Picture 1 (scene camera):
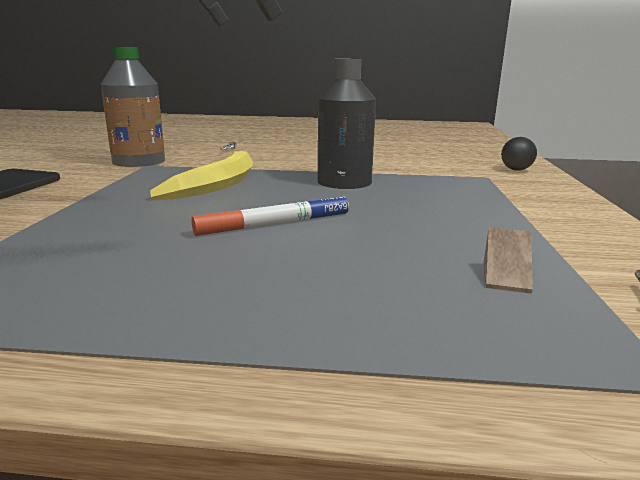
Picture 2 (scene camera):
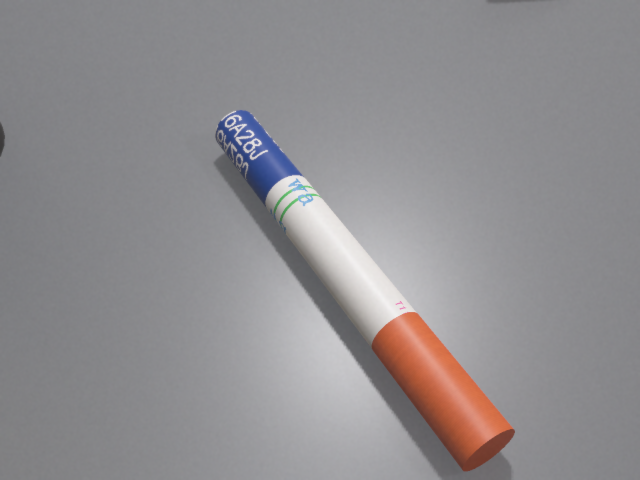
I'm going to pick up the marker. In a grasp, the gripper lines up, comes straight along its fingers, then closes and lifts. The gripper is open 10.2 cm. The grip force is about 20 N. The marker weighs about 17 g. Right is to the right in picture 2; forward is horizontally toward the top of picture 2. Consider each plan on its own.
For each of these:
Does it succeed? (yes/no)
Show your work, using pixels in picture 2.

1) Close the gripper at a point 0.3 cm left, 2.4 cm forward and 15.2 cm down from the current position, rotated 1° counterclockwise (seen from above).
Open fingertips: (221, 312) and (493, 169)
Their height above the table: 1.0 cm
Way in: clear.
The fingers overlap it by 0.9 cm from their tips.
Width at the pads: 1.5 cm
Once gripped, the pads press on it about 5° from head-on.
Weight: about 17 g
Center of mass: (339, 261)
The pads can hold that.
Answer: yes

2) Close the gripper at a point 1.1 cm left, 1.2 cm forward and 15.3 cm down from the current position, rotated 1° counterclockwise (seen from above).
Open fingertips: (190, 351) and (475, 197)
Their height above the table: 0.9 cm
Way in: clear.
The fingers overlap it by 1.0 cm from their tips.
Width at the pads: 1.5 cm
Once gripped, the pads press on it head-on.
Weight: about 17 g
Center of mass: (339, 261)
The pads can hold that.
Answer: yes

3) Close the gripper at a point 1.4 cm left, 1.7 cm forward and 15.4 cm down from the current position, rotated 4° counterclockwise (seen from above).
Open fingertips: (186, 343) and (457, 183)
Their height above the table: 0.8 cm
Way in: clear.
The fingers overlap it by 1.2 cm from their tips.
Width at the pads: 1.5 cm
Once gripped, the pads press on it about 5° from head-on.
Weight: about 17 g
Center of mass: (339, 261)
The pads can hold that.
Answer: yes

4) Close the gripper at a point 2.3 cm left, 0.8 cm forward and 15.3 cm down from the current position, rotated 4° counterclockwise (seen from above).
Open fingertips: (147, 369) and (433, 201)
Their height above the table: 0.9 cm
Way in: clear.
The fingers overlap it by 1.1 cm from their tips.
Width at the pads: 1.5 cm
Once gripped, the pads press on it about 5° from head-on.
Weight: about 17 g
Center of mass: (339, 261)
The pads can hold that.
Answer: yes

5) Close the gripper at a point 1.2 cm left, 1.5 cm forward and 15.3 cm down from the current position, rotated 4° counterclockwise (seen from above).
Open fingertips: (190, 348) and (463, 187)
Their height above the table: 0.9 cm
Way in: clear.
The fingers overlap it by 1.1 cm from their tips.
Width at the pads: 1.5 cm
Once gripped, the pads press on it about 5° from head-on.
Weight: about 17 g
Center of mass: (339, 261)
The pads can hold that.
Answer: yes
